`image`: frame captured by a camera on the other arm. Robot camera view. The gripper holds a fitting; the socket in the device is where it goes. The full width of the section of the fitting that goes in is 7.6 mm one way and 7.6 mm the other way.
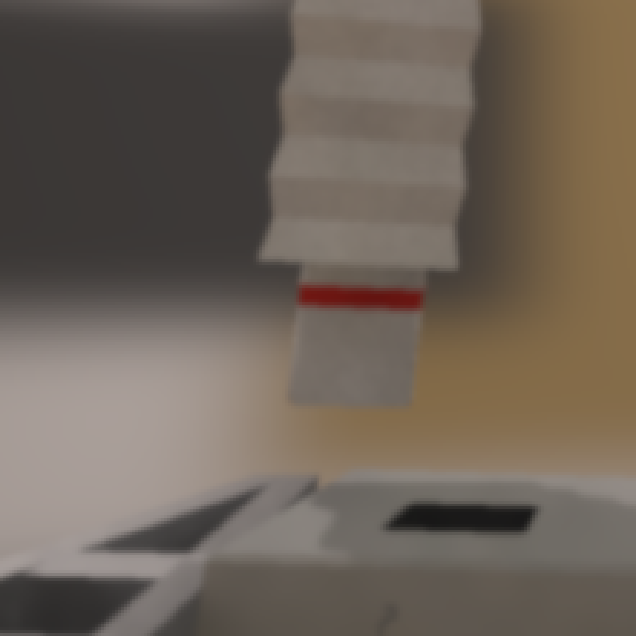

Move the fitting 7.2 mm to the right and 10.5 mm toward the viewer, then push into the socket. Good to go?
Not yet. Swing the fitting's tail end 5° away from the viewer, pivoting on its tip. Twist it 12° clockwise, as seen from its tail end. Then make that move, and guide it straight in.

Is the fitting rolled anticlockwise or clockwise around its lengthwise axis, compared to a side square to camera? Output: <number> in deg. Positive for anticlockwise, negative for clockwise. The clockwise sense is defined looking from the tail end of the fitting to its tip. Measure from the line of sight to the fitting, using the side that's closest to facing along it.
-3
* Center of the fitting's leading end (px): [353, 395]
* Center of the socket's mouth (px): [464, 517]
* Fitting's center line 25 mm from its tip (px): [395, 14]
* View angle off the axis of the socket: 79°
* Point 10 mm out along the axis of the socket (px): [477, 329]
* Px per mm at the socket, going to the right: 18.0
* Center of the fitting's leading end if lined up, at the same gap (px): [471, 415]
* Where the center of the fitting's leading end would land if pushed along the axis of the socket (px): [344, 485]
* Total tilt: 5°
